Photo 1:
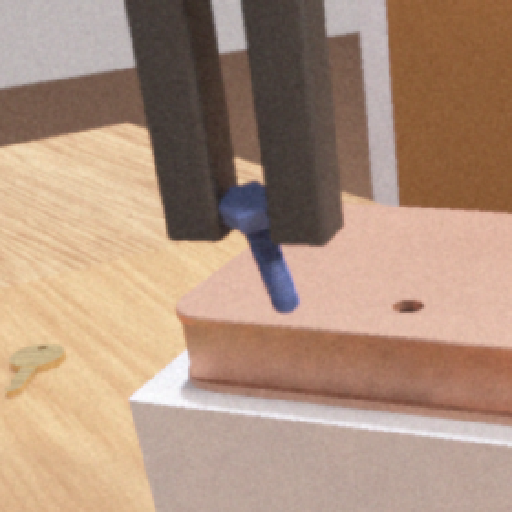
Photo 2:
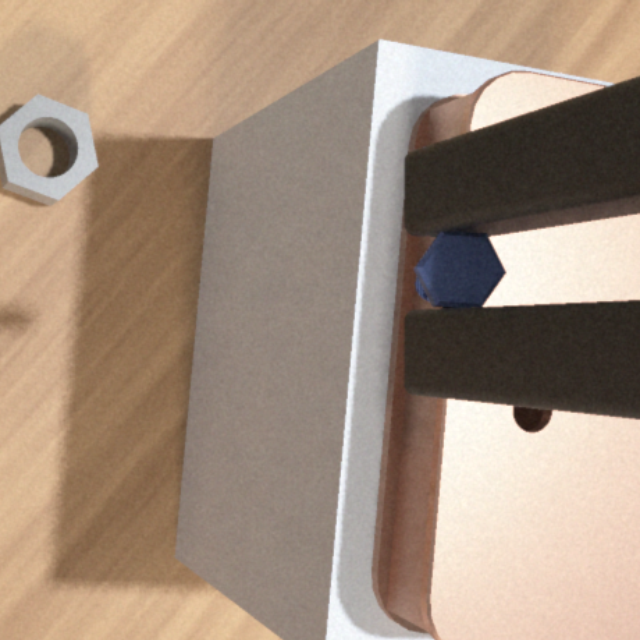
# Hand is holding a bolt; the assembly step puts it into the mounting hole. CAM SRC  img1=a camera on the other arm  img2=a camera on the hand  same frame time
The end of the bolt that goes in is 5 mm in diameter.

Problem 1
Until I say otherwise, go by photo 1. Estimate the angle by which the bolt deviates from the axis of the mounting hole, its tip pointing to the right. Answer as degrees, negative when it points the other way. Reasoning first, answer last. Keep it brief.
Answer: Tip at (286, 304)
20 mm back along its center line: (253, 217)
If it were straight, that would be at (271, 191)
The difference has a component of 17.0 px to the left
At about 6.31 px/mm, that's 17.0 / 6.31 = 2.7 mm
Its tail end leans asin(2.7 / 20) = 8° that way, so its tip points to the right
Answer: 8
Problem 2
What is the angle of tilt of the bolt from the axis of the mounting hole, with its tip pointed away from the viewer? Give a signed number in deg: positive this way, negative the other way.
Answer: 23
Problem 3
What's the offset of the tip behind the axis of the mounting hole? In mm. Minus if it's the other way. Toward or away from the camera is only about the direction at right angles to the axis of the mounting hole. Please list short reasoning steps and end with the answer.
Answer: Photo 1: tip at (286, 304), mounting hole at (408, 306)
Photo 2: tip at (434, 283), mounting hole at (532, 409)
Let g be the gap along the axis, d the offset away from photo 1's camera, and s the offset to the right in photo 1
s ≈ -22.2 mm
In photo 1 it looks 1.5 mm out along the axis: 0.92 g + 0.4 d + 0.03 s = 1.5
In photo 2 it looks -13.0 mm out along the axis: 0.58 g + 0.74 d + 0.34 s = -13.0
Solving: g = 8.4 mm, d = -14.0 mm
Answer: -14.0
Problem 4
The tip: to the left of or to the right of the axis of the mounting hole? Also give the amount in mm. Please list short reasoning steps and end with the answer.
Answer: Tip at (286, 304), mounting hole at (408, 306)
Gap along the axis ≈ 8.3 mm
Pushed straight in, it lands at (292, 346)
Its miss has a component of 118.9 px to the left
Scale that way ≈ 5.36 px/mm
Offset = 118.9 / 5.36 = 22.2 mm
Answer: 22.2 mm left
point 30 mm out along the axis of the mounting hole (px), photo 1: (398, 150)
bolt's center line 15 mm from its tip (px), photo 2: (450, 275)
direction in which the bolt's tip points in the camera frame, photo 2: [0.16, 0.01, 0.99]
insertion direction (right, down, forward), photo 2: [-0.25, 0.00, 0.97]
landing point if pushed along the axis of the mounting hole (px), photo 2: (402, 286)
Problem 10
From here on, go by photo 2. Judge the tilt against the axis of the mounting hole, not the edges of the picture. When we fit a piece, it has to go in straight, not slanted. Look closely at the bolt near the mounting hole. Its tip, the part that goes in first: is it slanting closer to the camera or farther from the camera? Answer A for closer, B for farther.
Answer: B
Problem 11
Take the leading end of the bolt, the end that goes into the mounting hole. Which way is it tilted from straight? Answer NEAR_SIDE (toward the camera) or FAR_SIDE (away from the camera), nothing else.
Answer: FAR_SIDE
